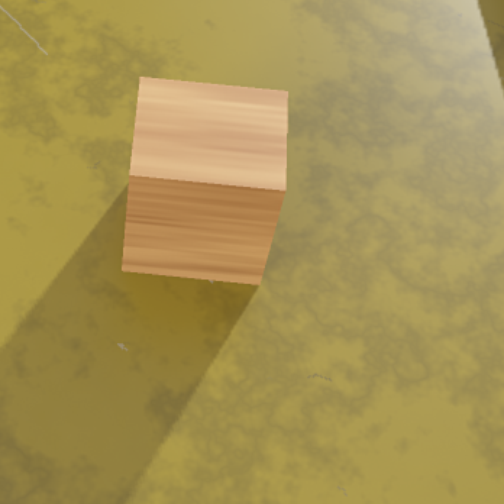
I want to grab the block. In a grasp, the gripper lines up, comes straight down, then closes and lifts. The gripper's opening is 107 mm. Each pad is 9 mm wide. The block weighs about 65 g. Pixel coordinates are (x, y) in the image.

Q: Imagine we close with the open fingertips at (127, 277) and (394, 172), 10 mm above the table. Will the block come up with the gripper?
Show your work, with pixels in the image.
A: Way in: clear.
The fingers overlap it by 47 mm from their tips.
They meet a corner or a slope.
That's too steep for friction to hold.
Answer: No.
